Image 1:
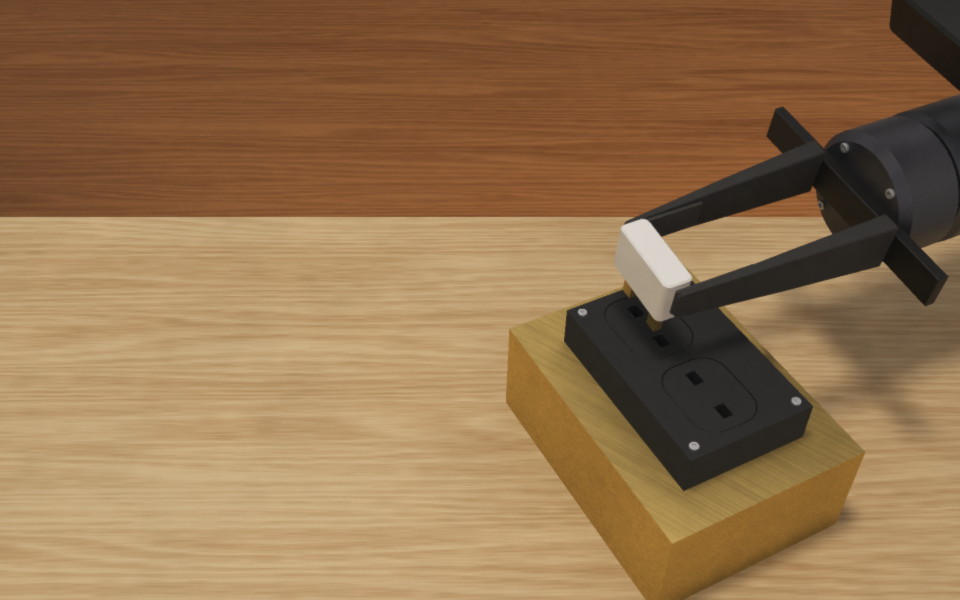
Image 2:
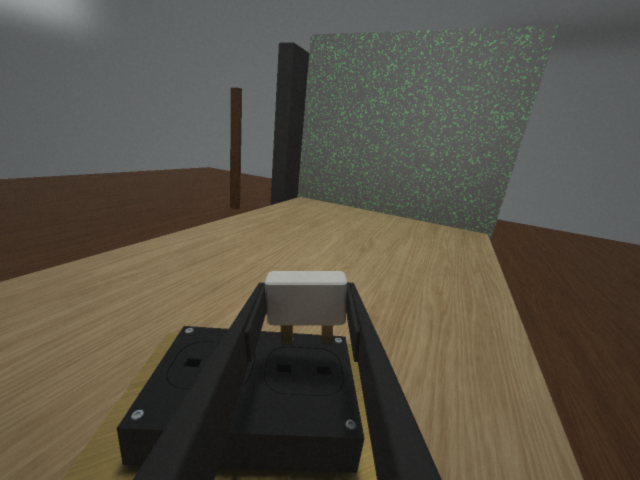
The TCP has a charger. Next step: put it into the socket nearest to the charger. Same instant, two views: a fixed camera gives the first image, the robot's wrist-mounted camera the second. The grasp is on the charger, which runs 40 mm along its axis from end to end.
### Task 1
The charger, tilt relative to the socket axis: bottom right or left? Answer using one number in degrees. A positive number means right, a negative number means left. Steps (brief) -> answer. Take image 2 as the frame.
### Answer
Bottom at (307, 342)
30 mm back along its center line: (306, 294)
If it were straight, that would be at (312, 295)
The difference has a component of 6.0 px left
At about 1.92 px/mm, that's 6.0 / 1.92 = 3.1 mm
Its top leans asin(3.1 / 30) = 6° that way, so its bottom points right
Answer: 6

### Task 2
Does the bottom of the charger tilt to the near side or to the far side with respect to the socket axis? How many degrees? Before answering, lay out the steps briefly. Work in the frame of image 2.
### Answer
If it were straight, the charger would be seen about 51° from end-on
It's seen about 51° from end-on
Its top leans 51 - 51 = 0°
Answer: 0°

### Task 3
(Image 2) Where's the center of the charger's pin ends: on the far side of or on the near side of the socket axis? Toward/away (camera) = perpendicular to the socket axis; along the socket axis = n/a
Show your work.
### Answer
Image 2: bottom at (307, 342), socket at (304, 368)
Image 1: bottom at (641, 309), socket at (648, 325)
Let g be the gap along the axis, d the offset away from image 2's camera, and s the offset to the right in image 2
s ≈ 0.0 mm
In image 2 it looks 13.3 mm out along the axis: 0.72 g + 0.69 d = 13.3
In image 1 it looks 6.8 mm out along the axis: 0.71 g - 0.42 d + 0.56 s = 6.8
Solving: g = 13.0 mm, d = 5.7 mm
Answer: far side

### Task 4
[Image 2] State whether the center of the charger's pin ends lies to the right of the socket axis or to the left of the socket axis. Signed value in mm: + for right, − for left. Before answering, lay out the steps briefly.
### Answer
Bottom at (307, 342), socket at (304, 368)
Gap along the axis ≈ 12.9 mm
Pushed straight in, it lands at (305, 361)
Its miss has a component of 0.0 px right
Scale that way ≈ 1.79 px/mm
Offset = 0.0 / 1.79 = 0.0 mm
Answer: 0.0
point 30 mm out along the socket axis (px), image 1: (656, 279)
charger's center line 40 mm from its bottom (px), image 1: (656, 251)
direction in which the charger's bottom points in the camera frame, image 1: [-0.06, 0.65, 0.76]
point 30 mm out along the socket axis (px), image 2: (309, 322)
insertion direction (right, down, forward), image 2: [-0.10, 0.94, 0.32]
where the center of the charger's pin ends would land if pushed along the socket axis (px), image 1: (637, 328)
